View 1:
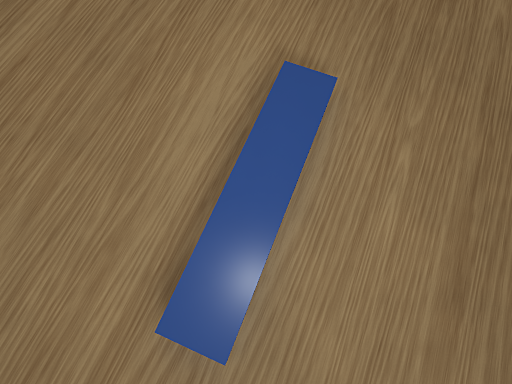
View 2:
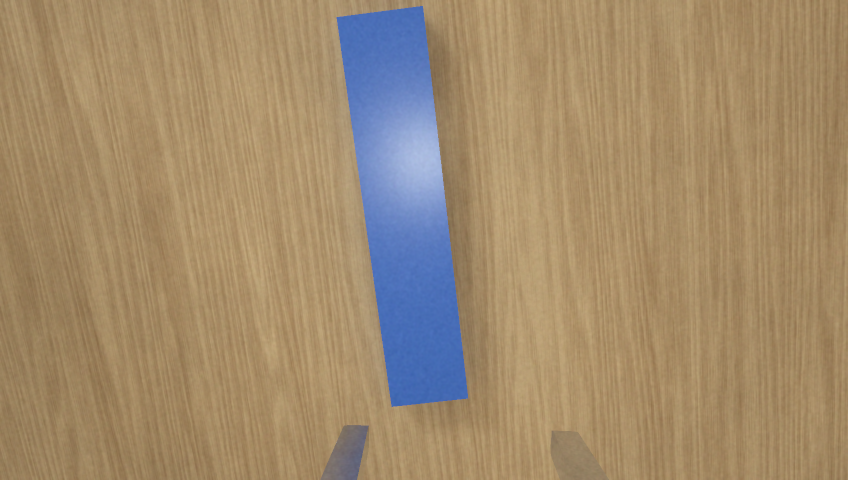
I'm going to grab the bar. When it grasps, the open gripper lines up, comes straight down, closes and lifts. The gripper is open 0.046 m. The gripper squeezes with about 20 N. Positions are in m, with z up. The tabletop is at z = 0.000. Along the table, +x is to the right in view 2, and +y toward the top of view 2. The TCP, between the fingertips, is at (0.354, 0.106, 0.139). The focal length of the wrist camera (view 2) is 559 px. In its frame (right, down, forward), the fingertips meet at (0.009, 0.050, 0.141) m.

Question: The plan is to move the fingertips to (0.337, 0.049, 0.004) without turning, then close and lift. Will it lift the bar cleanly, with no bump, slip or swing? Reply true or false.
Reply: false

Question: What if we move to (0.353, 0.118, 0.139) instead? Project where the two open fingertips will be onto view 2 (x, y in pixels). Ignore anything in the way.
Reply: (363, 388) and (548, 393)

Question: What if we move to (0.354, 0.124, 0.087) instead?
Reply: (384, 306) and (519, 310)

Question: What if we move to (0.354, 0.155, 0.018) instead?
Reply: (395, 195) and (497, 197)
